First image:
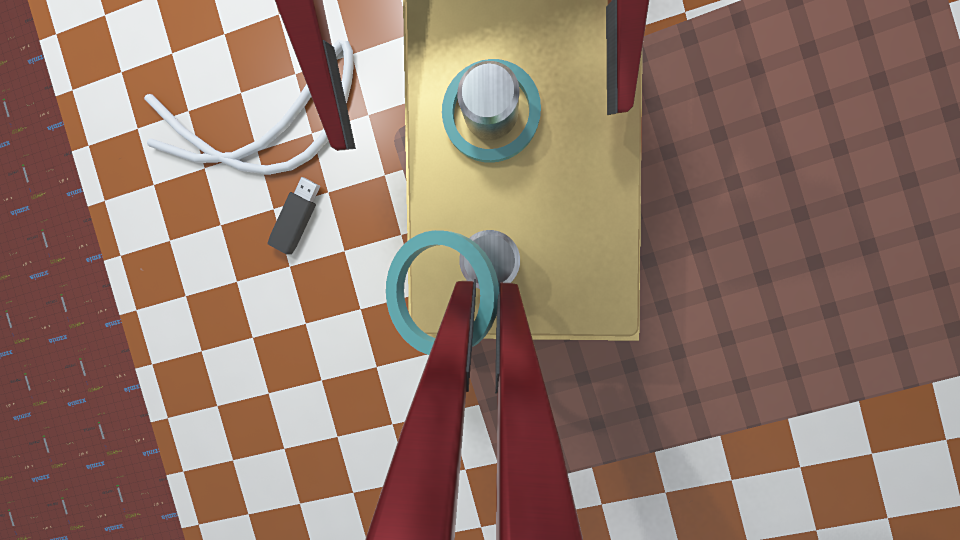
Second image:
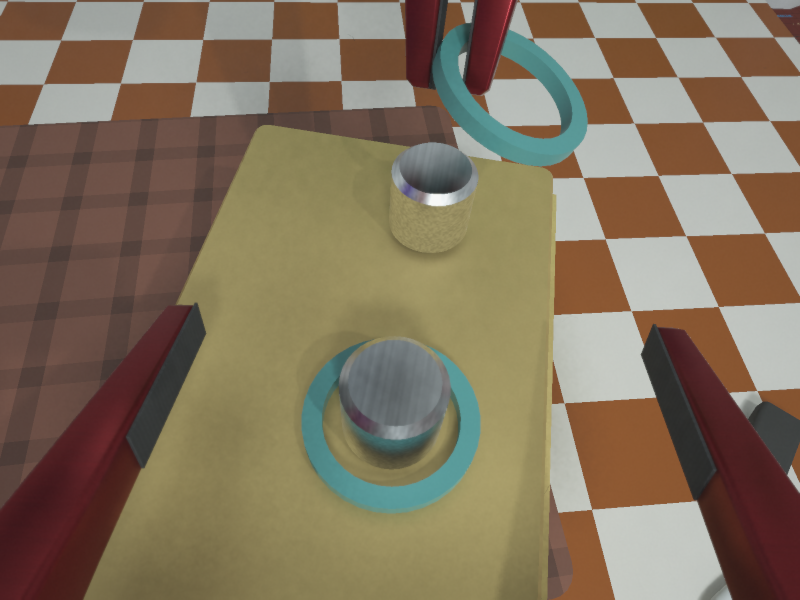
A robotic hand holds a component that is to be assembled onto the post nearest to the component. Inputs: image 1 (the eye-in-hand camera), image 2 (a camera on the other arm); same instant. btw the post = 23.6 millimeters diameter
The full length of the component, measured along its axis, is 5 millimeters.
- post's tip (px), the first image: [489, 260]
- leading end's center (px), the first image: [442, 292]
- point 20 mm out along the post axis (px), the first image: [485, 261]
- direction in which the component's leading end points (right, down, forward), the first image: [0.45, -0.03, 0.89]
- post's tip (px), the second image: [435, 167]
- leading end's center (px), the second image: [507, 99]
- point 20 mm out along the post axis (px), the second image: [444, 105]
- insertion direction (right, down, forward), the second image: [-0.05, 0.54, 0.84]
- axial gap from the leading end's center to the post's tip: 16.7 mm
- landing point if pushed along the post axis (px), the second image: [494, 149]
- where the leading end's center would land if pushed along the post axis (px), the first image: [450, 288]
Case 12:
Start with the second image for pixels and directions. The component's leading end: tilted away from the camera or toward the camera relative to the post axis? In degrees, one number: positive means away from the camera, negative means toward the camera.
0.2
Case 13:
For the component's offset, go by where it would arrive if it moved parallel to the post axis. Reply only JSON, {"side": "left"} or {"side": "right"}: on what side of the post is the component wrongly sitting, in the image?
{"side": "right"}
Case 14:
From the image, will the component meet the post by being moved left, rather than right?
Yes
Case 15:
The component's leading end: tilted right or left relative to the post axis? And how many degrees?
left, 20.7°
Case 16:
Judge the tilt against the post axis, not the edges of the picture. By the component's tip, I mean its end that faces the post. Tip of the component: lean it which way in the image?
Right
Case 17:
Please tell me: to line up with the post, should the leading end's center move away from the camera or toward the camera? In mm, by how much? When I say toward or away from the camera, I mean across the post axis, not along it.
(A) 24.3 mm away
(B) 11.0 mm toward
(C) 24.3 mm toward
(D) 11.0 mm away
B
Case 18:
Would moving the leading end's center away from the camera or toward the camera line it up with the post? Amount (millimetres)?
toward, 11.0 mm
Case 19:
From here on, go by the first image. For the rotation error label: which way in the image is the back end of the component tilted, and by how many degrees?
Left, 20.7°
